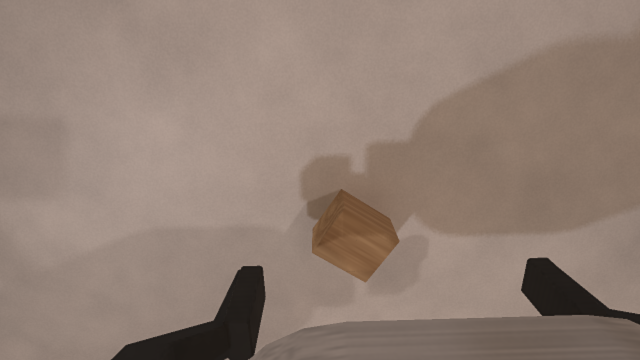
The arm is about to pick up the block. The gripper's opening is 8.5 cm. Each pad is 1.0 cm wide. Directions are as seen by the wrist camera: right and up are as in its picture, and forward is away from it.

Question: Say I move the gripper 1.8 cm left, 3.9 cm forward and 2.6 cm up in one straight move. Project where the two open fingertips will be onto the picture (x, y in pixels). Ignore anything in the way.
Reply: [236, 197] and [431, 191]

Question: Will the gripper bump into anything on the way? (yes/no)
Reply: yes
